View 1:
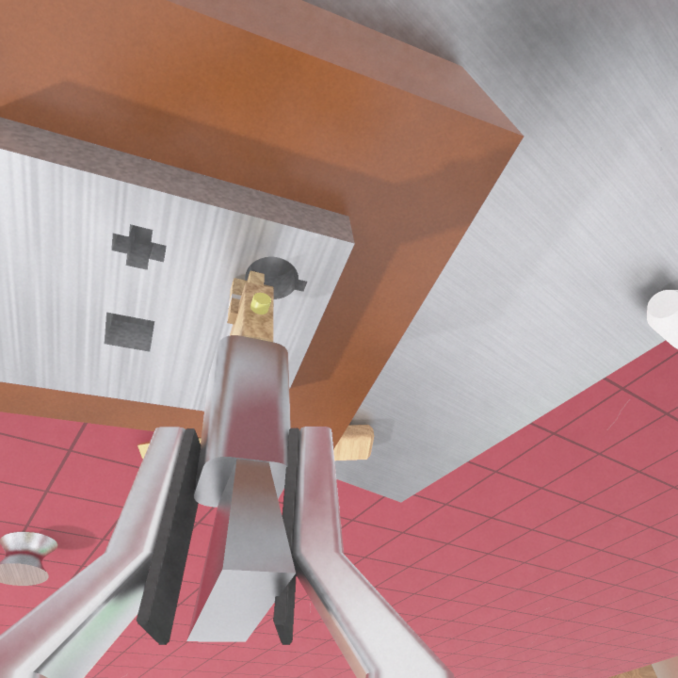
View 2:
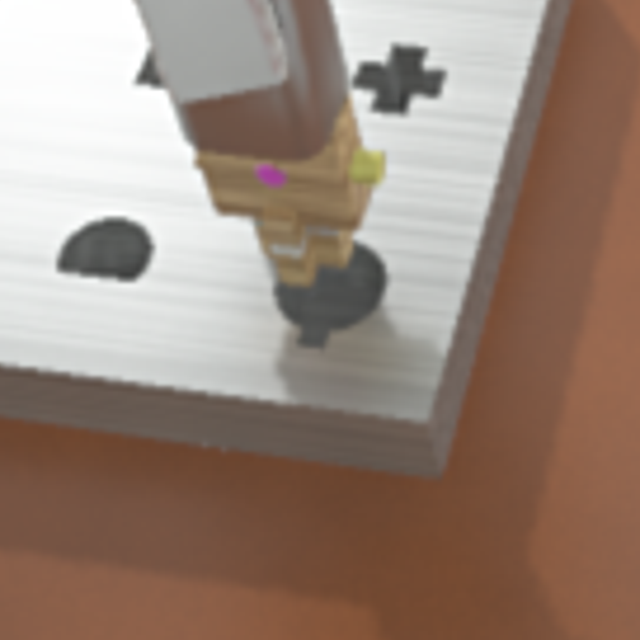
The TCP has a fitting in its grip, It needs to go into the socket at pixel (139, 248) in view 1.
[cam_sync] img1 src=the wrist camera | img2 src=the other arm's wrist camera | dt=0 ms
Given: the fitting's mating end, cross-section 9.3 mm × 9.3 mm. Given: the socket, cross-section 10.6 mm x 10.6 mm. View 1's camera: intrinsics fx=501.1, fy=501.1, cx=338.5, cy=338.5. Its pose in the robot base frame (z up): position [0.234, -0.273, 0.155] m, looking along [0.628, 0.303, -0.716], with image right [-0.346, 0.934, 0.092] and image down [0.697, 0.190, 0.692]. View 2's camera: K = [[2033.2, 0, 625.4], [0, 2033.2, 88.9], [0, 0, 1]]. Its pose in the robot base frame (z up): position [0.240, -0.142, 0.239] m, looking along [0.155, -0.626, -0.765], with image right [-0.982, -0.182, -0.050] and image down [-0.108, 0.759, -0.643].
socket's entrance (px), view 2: (399, 79)
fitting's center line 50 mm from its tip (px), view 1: (242, 481)
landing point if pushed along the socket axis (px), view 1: (252, 286)
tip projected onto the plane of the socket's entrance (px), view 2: (309, 252)
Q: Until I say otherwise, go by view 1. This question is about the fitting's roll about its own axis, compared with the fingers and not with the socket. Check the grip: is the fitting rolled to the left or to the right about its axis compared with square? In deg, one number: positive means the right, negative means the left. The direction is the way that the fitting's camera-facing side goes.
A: +21
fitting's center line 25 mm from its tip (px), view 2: (265, 103)
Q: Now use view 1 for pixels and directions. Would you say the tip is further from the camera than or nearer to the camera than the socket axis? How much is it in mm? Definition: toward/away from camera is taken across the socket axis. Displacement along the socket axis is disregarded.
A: further, 4.1 mm
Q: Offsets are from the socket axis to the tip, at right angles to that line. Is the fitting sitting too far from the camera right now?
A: Yes
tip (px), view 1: (252, 287)
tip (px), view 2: (308, 251)
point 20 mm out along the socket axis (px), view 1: (117, 309)
